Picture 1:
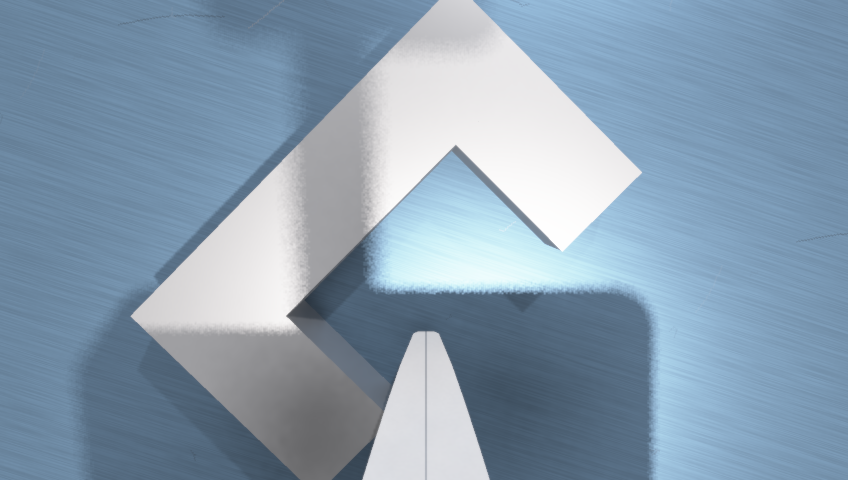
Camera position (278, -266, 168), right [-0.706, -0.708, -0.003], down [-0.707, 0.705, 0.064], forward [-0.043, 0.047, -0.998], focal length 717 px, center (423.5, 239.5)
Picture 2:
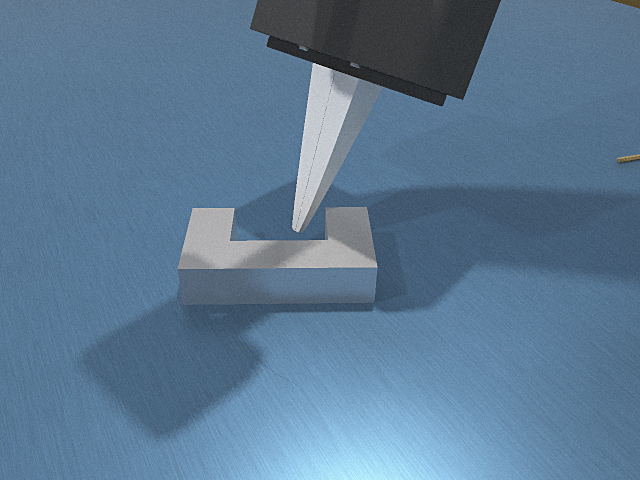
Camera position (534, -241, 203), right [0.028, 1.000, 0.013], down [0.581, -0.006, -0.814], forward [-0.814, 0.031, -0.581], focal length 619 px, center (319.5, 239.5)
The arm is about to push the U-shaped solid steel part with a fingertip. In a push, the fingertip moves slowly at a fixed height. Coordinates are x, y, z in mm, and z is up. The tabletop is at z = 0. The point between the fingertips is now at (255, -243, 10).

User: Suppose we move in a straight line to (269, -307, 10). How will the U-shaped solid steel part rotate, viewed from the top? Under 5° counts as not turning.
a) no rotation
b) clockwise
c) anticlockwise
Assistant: c

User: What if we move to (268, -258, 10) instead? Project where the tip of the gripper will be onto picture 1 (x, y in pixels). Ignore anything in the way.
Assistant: (434, 248)

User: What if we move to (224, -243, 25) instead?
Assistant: (535, 460)
